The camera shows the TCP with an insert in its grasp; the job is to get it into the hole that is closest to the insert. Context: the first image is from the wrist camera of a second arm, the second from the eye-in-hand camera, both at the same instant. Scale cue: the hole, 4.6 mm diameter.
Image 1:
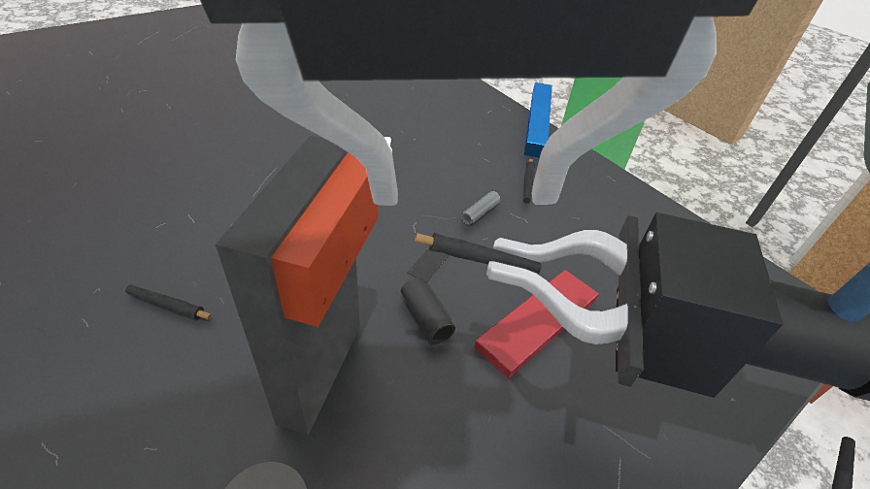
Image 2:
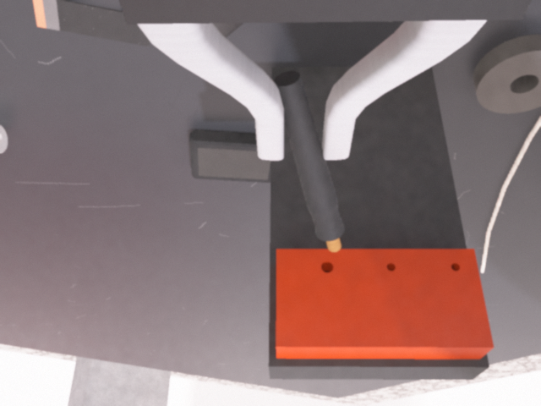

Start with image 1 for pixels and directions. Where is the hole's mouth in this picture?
(365, 230)
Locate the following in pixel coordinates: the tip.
(415, 237)
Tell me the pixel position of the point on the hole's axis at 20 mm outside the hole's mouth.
(403, 240)
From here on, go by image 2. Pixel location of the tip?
(334, 247)
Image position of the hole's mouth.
(327, 267)
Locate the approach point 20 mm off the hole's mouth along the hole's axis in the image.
(331, 243)
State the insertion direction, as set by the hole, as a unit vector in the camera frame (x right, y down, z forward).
[0.02, 0.50, 0.86]
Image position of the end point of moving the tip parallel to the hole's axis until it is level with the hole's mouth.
(329, 277)
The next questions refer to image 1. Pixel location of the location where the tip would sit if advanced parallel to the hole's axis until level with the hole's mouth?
(364, 224)
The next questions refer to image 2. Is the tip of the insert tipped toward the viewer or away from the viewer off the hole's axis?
toward
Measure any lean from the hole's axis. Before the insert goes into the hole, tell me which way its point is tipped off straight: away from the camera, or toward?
Toward
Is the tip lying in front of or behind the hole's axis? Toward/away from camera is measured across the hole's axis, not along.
in front
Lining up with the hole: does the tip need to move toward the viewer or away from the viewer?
away
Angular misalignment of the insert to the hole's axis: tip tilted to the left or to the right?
right
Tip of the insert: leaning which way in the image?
Right
